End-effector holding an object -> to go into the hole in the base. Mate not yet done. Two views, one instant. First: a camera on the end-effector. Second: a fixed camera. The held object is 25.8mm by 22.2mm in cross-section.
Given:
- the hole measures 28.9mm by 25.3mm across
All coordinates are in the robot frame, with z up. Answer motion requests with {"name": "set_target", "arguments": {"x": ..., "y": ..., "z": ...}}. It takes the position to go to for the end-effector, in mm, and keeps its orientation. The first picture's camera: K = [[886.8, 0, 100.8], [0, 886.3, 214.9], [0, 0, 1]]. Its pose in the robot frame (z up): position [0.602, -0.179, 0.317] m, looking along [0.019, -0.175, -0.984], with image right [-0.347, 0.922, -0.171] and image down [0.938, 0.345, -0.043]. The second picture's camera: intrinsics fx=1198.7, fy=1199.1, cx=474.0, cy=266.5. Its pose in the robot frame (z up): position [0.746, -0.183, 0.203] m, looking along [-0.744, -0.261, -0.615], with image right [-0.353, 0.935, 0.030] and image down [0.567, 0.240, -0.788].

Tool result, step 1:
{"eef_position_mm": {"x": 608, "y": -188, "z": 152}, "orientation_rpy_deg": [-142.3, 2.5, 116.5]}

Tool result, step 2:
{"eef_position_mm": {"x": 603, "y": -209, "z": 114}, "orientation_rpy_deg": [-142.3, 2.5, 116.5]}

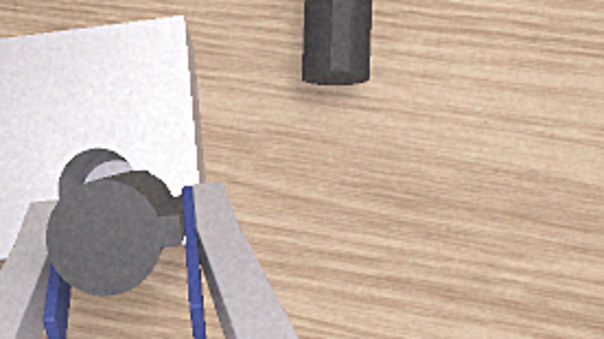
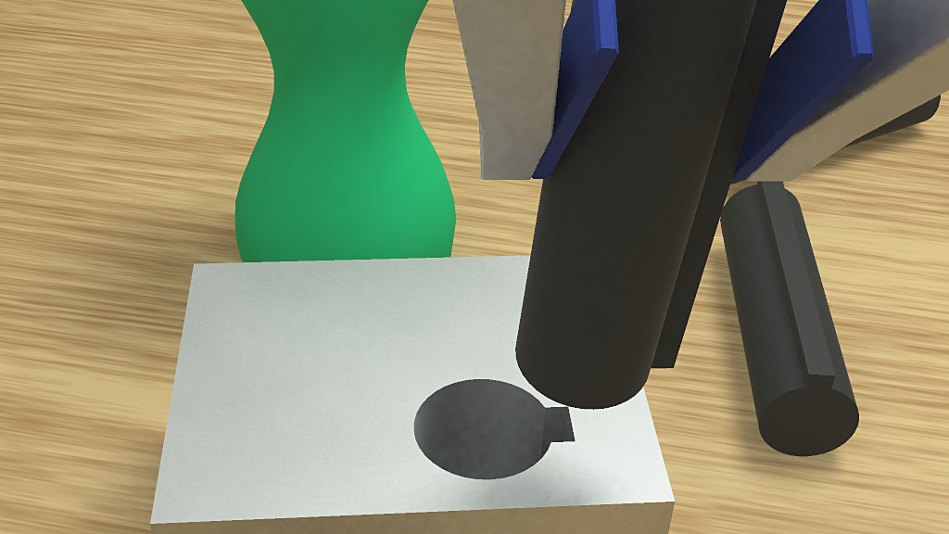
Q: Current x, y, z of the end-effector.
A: {"x": 603, "y": -209, "z": 114}
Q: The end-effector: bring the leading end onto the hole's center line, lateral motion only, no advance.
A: {"name": "set_target", "arguments": {"x": 601, "y": -226, "z": 114}}
